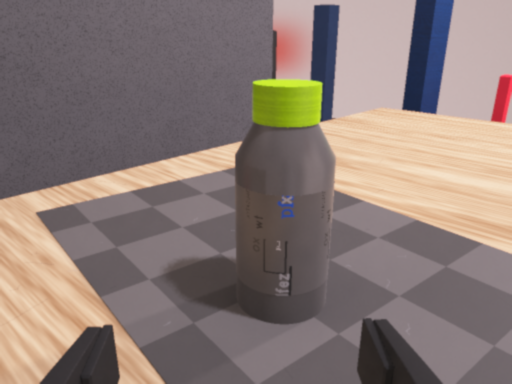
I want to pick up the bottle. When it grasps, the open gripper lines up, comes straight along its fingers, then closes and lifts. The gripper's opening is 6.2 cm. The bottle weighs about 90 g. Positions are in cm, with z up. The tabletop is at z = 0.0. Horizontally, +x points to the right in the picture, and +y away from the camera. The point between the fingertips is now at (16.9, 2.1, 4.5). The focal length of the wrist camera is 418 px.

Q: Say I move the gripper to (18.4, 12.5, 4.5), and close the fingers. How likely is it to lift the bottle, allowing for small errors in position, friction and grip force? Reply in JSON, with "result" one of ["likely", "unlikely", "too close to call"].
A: {"result": "likely"}

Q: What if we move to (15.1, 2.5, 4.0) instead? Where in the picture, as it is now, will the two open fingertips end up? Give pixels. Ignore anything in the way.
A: (58, 352) and (291, 346)

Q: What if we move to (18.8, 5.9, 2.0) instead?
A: (212, 329) and (381, 324)

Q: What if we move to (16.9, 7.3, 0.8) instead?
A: (167, 330) and (321, 326)
